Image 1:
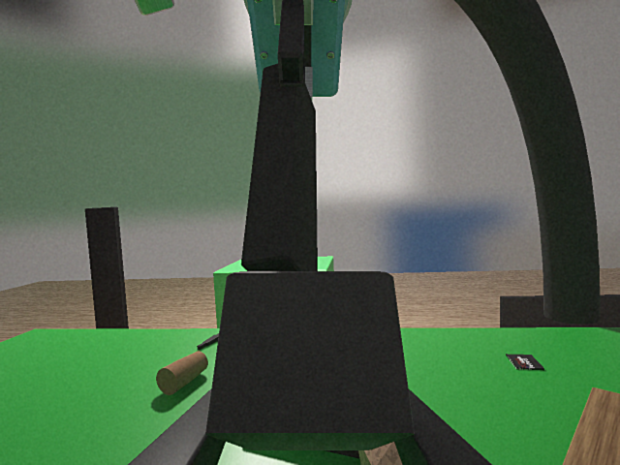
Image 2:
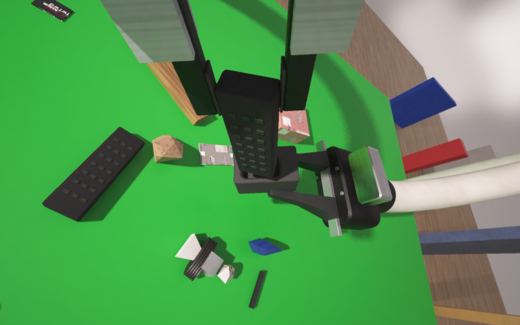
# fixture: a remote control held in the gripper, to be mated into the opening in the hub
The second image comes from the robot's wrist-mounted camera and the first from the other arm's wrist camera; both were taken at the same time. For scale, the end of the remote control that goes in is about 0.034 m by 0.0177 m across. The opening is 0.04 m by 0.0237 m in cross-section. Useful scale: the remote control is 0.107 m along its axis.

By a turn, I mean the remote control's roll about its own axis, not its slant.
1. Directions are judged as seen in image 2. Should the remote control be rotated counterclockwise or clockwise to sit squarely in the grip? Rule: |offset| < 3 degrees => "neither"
Counterclockwise
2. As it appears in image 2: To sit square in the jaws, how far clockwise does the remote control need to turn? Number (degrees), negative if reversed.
-18
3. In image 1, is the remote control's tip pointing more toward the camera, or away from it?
Toward
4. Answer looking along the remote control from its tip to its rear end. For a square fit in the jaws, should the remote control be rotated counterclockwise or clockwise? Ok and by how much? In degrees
Clockwise, 18 degrees
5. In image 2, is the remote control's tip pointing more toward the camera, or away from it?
Away
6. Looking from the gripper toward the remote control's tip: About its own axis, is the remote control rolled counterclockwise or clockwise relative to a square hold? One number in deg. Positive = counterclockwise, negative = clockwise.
-18
